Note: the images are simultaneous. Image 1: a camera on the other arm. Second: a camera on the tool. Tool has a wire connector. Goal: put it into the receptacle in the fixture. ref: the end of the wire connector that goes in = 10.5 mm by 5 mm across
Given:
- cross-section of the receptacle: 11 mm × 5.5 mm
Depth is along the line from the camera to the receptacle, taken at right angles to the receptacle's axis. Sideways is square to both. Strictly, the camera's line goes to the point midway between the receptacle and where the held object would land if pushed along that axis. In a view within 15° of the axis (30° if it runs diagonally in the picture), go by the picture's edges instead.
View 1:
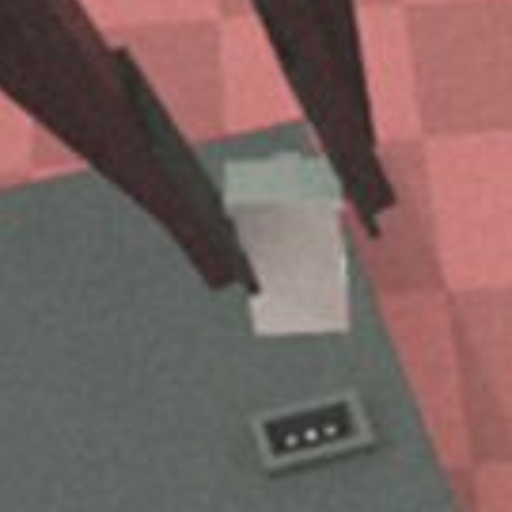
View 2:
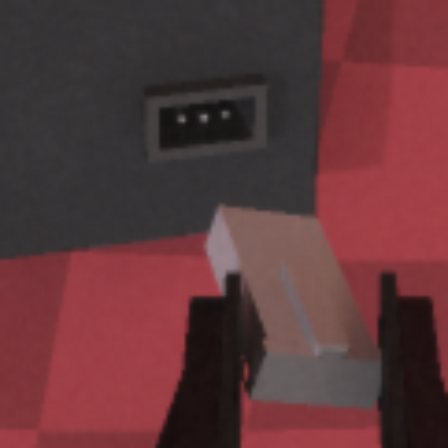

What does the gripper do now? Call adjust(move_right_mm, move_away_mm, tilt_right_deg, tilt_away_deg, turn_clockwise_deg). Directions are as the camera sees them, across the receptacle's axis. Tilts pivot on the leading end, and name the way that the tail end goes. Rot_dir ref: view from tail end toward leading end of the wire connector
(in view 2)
adjust(0.1, 0.1, 3, 0, -16)
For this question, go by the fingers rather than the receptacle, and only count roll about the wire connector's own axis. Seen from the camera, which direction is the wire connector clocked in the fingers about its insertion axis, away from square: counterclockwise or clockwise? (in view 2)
clockwise
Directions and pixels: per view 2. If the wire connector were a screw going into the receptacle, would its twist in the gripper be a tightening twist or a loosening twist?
It would be a tightening twist of 18 degrees.
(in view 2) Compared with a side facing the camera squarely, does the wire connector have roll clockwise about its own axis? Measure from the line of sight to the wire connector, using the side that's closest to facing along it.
yes
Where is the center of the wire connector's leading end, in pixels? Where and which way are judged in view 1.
(302, 316)
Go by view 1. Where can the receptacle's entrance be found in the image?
(310, 428)
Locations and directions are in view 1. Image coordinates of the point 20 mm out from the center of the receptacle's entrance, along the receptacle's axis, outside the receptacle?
(304, 328)
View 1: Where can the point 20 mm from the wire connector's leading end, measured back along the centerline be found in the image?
(286, 203)
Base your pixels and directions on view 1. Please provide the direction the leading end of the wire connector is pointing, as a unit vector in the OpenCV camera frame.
[0.07, 0.56, 0.82]
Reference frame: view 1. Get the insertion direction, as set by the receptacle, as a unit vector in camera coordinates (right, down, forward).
[0.03, 0.60, 0.80]
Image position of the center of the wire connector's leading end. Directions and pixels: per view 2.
(260, 230)
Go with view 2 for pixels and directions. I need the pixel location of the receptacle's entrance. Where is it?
(207, 123)
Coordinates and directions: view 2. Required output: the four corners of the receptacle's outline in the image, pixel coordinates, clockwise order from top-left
(159, 108), (255, 96), (254, 138), (159, 150)
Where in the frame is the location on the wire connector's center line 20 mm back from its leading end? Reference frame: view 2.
(310, 355)
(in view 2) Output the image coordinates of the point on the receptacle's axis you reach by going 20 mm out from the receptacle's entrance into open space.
(255, 219)
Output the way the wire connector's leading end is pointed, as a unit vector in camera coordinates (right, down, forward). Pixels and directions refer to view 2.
[-0.24, -0.39, 0.89]
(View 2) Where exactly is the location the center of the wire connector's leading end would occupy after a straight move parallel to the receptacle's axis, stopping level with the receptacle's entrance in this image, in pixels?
(206, 123)
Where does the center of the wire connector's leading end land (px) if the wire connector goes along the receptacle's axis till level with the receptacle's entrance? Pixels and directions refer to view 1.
(309, 428)
